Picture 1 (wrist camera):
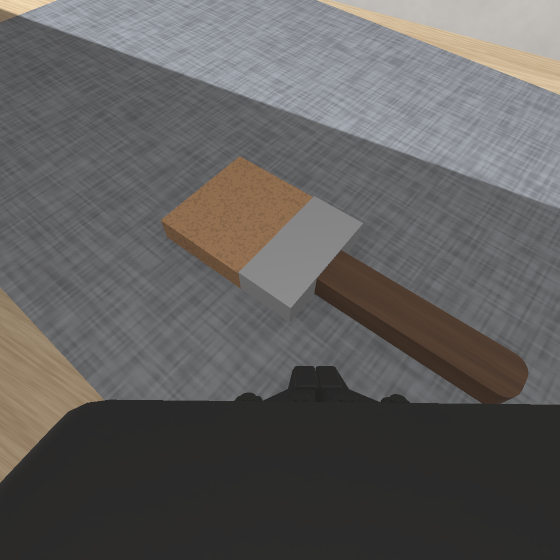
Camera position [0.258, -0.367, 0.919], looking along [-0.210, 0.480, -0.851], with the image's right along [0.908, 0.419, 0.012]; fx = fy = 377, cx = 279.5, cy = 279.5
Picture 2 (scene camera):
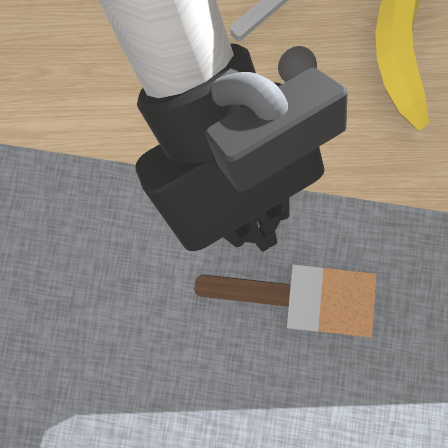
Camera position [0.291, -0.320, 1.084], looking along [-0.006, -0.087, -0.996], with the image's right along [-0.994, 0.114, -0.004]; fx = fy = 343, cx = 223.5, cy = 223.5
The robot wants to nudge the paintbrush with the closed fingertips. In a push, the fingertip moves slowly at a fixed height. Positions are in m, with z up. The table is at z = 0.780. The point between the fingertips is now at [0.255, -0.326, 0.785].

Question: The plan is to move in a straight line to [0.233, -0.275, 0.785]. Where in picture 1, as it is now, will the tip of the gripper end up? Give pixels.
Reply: [312, 257]

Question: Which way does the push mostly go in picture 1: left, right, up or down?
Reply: up

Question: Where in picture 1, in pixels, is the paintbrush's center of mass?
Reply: [308, 259]

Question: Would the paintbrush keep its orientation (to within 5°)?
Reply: Yes.

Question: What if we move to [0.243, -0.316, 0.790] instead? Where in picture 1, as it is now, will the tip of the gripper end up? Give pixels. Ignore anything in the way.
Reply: [295, 341]
